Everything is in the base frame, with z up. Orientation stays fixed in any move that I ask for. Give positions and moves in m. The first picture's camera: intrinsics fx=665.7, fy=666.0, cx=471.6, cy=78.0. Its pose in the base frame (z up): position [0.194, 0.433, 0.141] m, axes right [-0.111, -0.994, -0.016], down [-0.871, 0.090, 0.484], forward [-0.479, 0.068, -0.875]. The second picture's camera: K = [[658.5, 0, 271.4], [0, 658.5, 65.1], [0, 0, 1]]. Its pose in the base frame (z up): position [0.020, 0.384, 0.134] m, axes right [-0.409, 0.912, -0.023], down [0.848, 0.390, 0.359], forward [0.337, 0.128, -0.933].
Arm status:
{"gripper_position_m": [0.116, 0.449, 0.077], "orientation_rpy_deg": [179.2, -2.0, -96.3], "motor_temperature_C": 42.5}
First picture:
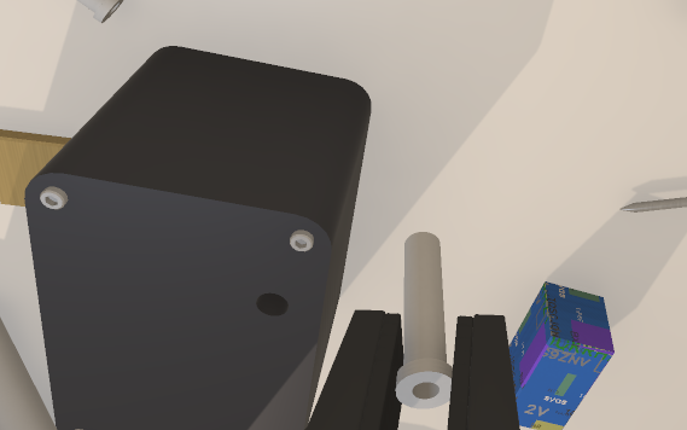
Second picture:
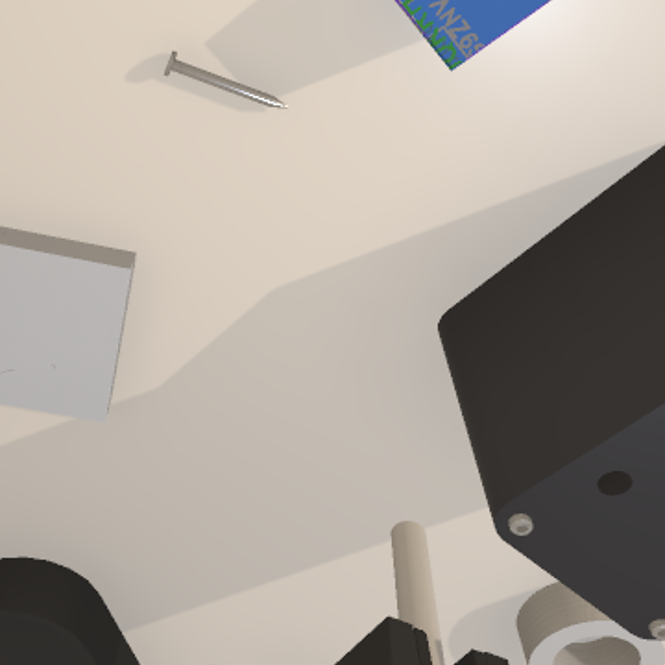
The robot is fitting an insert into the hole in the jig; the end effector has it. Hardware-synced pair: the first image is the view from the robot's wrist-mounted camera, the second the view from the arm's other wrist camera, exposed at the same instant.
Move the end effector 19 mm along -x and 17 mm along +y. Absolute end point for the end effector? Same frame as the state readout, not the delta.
[0.097, 0.466, 0.077]
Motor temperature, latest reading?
42.5 C
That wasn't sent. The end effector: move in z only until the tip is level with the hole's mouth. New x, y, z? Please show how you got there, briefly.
Now at [0.116, 0.449, 0.077]
Move by [0.000, 0.000, -0.007]
x: 0.116 + 0.000 = 0.116
y: 0.449 + 0.000 = 0.449
z: 0.077 - 0.007 = 0.070
Answer: [0.116, 0.449, 0.070]
